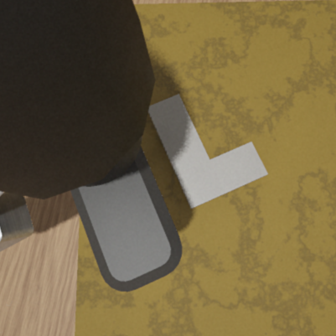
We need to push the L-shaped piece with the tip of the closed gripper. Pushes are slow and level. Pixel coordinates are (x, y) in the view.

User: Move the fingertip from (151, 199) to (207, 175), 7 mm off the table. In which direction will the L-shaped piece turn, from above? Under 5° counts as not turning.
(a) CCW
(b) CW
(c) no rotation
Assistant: a
